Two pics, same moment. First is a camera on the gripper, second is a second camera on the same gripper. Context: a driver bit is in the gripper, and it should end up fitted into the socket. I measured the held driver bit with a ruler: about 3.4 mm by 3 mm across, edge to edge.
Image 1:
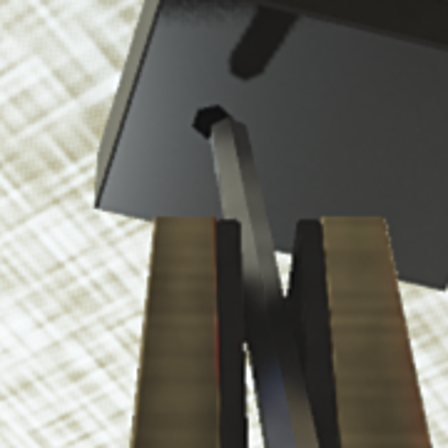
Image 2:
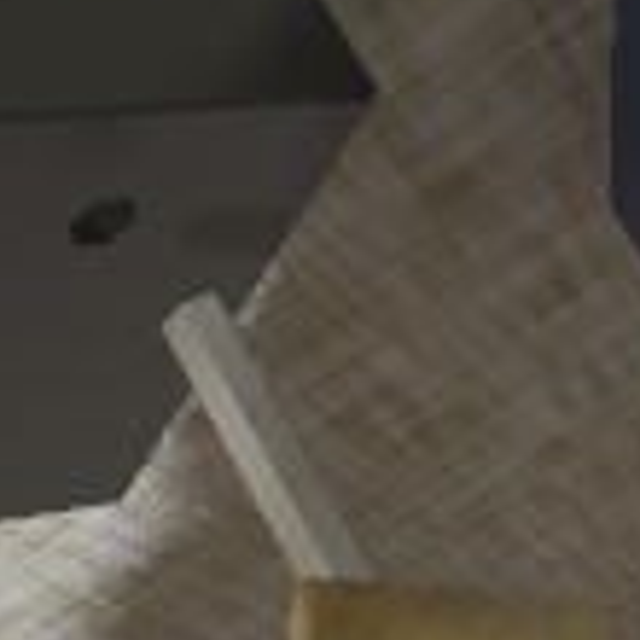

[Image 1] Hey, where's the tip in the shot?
(228, 133)
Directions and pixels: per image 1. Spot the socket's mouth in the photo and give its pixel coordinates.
(212, 122)
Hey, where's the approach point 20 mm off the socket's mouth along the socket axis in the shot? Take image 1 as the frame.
(220, 260)
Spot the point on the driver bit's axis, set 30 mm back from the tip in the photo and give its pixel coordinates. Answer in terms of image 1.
(274, 365)
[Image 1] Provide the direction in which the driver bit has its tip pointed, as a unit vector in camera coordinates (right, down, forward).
[0.02, -0.46, 0.89]
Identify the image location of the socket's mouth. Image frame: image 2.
(103, 222)
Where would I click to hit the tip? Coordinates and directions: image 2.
(191, 311)
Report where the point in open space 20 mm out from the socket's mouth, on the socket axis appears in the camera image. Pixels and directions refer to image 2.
(287, 569)
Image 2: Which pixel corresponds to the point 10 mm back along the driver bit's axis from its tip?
(288, 487)
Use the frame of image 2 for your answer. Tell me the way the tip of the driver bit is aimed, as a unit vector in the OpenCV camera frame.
[-0.42, -0.80, 0.43]
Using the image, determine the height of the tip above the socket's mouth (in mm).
5.5 mm
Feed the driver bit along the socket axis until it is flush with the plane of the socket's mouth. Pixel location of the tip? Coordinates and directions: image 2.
(143, 224)
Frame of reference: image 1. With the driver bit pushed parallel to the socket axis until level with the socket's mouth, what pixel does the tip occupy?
(225, 100)
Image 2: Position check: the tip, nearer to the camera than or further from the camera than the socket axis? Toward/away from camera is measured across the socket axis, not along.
further
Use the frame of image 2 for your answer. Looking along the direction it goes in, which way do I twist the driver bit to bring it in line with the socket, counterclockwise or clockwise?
Twist it 16° clockwise.
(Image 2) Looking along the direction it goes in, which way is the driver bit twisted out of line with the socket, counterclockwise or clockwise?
It's twisted 16° counterclockwise out of line.
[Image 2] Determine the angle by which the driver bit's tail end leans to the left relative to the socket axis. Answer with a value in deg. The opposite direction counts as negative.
-1
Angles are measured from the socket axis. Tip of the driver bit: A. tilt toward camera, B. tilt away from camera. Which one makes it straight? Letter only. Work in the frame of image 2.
B
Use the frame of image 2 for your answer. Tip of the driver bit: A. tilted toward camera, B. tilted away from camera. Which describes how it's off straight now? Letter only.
A
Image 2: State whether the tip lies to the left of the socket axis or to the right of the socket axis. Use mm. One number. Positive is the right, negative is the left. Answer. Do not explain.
1.6
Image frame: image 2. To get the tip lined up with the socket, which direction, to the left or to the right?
left
